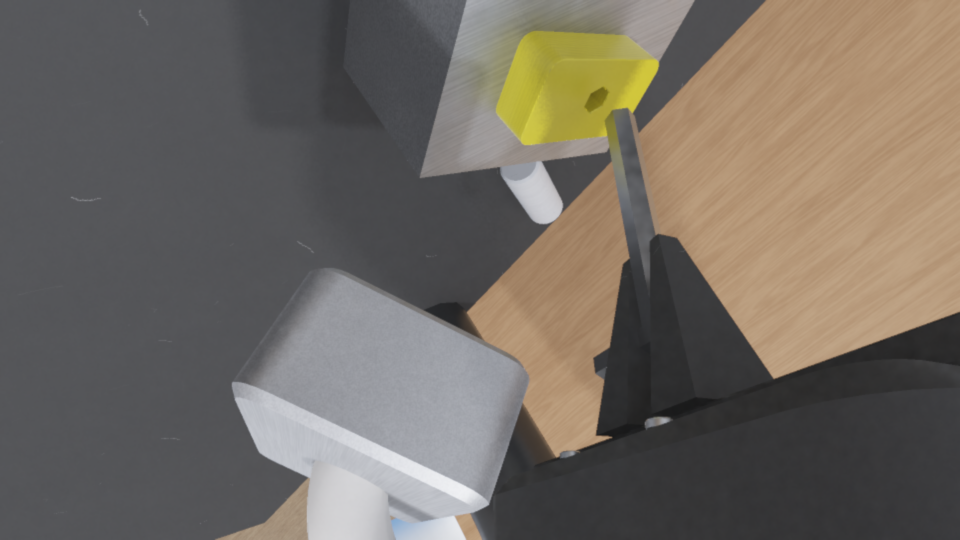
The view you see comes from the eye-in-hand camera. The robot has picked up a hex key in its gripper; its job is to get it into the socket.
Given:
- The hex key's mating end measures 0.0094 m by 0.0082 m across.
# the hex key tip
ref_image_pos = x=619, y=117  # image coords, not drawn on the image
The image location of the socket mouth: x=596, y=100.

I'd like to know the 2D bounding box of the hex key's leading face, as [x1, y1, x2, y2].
[607, 107, 631, 125]
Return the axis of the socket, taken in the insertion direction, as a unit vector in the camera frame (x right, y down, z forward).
[-0.50, -0.73, 0.46]
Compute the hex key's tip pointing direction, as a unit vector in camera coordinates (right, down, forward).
[-0.01, -0.87, 0.50]
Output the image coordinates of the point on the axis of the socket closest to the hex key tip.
x=614, y=117
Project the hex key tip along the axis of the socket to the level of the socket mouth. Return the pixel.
x=601, y=100
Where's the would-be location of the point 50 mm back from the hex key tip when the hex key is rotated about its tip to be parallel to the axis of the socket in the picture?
x=733, y=224
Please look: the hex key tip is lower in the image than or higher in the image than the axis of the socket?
higher
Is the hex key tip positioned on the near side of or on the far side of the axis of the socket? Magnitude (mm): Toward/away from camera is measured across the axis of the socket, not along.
far side, 1.9 mm
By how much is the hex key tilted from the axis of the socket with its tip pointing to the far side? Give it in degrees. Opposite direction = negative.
+20
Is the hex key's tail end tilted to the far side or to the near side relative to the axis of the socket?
near side
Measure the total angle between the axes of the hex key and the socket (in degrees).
30°
